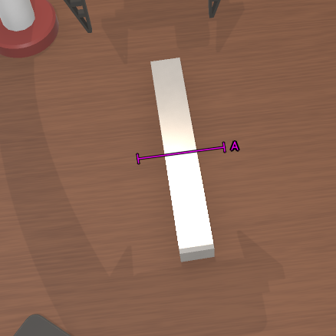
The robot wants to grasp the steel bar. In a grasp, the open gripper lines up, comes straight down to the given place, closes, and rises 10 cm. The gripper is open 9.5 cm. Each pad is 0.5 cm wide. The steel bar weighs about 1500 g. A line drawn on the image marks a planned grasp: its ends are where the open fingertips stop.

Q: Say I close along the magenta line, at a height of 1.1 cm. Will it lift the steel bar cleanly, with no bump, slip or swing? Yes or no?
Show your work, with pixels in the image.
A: Open fingertips: (138, 158) and (224, 147)
Way in: clear.
The fingers overlap it by 1.2 cm from their tips.
Width at the pads: 3.4 cm
Once gripped, the pads press on it head-on.
Weight: about 1500 g
Center of mass: (180, 152), 0.1 cm horizontally from the middle of where it's gripped
The pads can hold that.
Answer: Yes
